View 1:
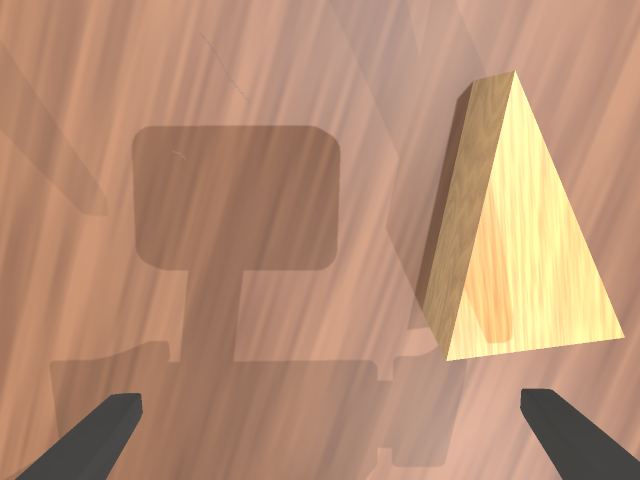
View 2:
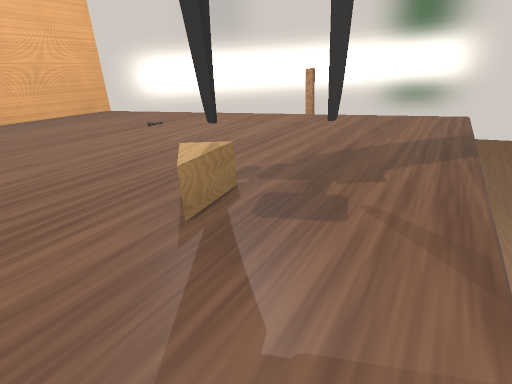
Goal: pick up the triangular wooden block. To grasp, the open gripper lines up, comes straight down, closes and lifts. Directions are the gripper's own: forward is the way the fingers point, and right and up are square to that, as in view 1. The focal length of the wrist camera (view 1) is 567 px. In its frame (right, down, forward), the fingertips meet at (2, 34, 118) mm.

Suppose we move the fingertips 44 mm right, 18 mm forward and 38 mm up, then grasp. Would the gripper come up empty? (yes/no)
no

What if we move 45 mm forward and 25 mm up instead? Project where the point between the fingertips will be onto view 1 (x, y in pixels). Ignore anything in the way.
(327, 239)

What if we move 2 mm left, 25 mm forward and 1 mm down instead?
(321, 358)

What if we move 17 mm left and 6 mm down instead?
(251, 427)

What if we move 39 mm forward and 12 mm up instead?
(328, 289)

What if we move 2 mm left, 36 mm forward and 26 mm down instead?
(325, 423)

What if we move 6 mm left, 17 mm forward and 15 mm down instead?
(306, 425)
